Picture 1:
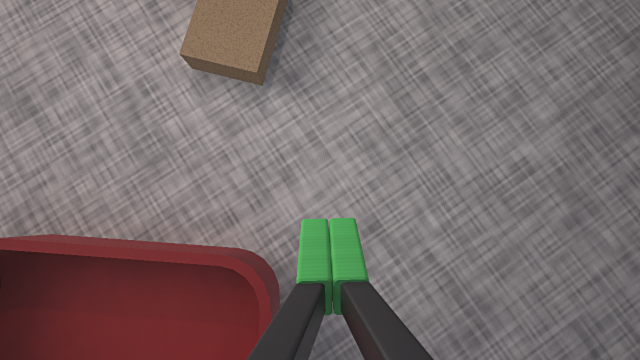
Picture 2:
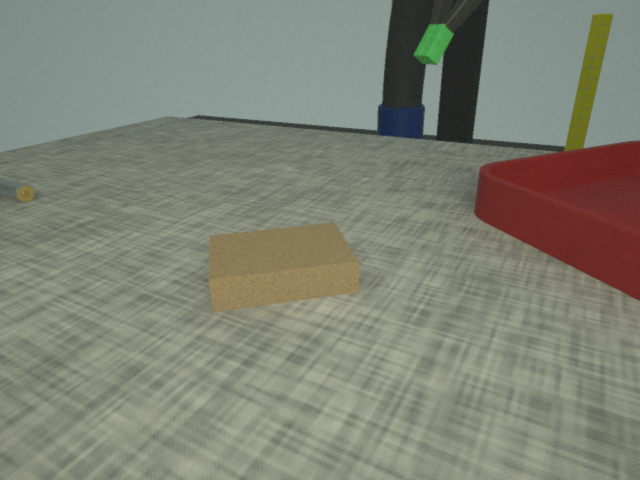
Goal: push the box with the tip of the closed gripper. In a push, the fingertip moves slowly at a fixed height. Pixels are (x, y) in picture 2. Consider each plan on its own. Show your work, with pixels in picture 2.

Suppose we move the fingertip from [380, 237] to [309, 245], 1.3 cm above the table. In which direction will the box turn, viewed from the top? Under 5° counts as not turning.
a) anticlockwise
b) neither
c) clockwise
Center of mass: [280, 262]
Looking along the push, its line passes 1.9 cm right of the center of mass.
Pushing on the right turns it counterclockwise.
Answer: a

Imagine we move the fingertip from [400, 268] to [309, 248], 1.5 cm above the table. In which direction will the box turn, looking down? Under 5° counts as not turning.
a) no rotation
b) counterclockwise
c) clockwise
Center of mass: [280, 262]
Looking along the push, its line passes 2.1 cm right of the center of mass.
Pushing on the right turns it counterclockwise.
Answer: b
